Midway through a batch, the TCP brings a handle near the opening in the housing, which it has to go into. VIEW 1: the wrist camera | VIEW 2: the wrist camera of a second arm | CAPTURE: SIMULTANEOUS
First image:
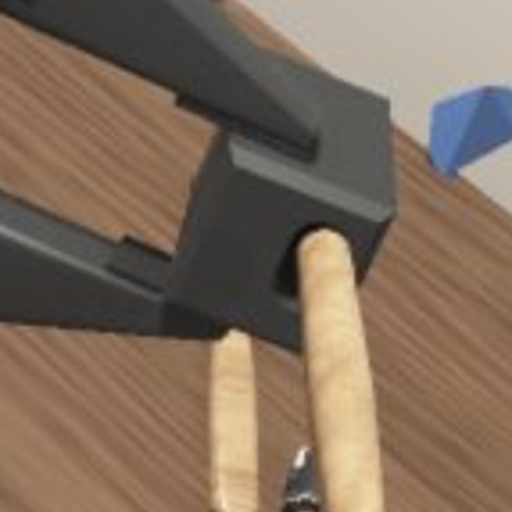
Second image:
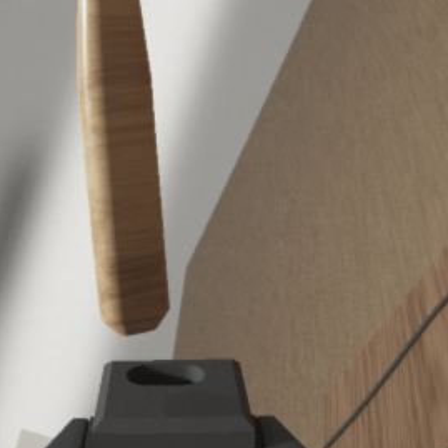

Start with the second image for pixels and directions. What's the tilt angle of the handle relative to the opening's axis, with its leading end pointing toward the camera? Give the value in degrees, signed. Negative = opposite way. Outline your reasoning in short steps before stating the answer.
If it were straight, the handle would be seen about 66° from end-on
It's seen about 69° from end-on
Its tail end leans 69 - 66 = 3° away from the camera, so its leading end points toward the camera
Answer: 3

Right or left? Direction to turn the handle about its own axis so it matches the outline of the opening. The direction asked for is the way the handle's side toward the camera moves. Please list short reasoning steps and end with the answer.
Across its leading end, its midline runs from (116, 334) to (156, 325)
Matched to the opening, that would run from (115, 331) to (158, 328)
So it's rolled about 24° right
Answer: Left

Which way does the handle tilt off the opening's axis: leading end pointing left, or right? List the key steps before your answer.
Leading end at (136, 329)
50 mm back along its center line: (116, 97)
If it were straight, that would be at (131, 97)
The difference has a component of 15.0 px left
At about 4.94 px/mm, that's 15.0 / 4.94 = 3.0 mm
Its tail end leans asin(3.0 / 50) = 3° that way, so its leading end points right
Answer: Right

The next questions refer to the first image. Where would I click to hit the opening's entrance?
(310, 267)

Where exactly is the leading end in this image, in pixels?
(323, 266)

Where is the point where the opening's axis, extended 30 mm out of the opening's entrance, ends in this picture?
(304, 352)

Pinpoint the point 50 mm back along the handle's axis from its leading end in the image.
(341, 417)

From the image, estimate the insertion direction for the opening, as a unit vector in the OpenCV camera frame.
[-0.01, -0.22, 0.98]

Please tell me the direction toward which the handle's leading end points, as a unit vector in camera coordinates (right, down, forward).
[-0.07, -0.18, 0.98]

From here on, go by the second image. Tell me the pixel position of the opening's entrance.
(165, 374)

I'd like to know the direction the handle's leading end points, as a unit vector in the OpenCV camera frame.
[0.07, 0.99, 0.11]

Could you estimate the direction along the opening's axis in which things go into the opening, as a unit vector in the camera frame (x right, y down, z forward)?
[0.01, 0.99, 0.16]

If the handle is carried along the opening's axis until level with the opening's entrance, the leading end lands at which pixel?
(138, 374)

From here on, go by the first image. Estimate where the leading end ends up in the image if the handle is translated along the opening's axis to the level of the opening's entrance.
(324, 238)
